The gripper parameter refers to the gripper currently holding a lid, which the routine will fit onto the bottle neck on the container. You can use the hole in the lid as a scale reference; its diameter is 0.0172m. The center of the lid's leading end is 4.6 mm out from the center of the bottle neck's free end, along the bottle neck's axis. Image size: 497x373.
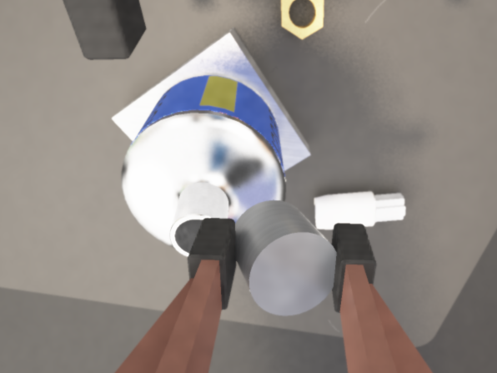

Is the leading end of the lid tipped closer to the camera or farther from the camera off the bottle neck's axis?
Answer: Farther
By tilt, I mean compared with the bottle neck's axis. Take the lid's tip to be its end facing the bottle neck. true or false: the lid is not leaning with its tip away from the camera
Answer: false
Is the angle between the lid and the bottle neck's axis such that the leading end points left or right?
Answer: Left
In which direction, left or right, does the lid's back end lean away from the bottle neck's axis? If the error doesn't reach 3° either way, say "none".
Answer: Right
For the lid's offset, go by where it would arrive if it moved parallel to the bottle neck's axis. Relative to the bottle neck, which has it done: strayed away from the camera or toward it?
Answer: toward
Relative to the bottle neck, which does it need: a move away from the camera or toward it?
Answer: away
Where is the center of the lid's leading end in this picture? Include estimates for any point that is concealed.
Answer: (270, 237)
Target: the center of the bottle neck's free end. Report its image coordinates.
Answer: (197, 237)
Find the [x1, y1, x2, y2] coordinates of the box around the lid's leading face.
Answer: [230, 199, 307, 271]
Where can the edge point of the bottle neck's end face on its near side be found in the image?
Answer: (197, 214)
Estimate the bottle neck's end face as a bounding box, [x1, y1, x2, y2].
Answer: [169, 214, 225, 259]
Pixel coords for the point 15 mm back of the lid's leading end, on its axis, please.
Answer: (287, 262)
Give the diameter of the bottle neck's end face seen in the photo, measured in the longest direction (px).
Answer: 56
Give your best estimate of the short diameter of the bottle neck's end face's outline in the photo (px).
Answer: 44
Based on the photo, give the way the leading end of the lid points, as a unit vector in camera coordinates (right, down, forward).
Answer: [-0.35, -0.40, 0.85]
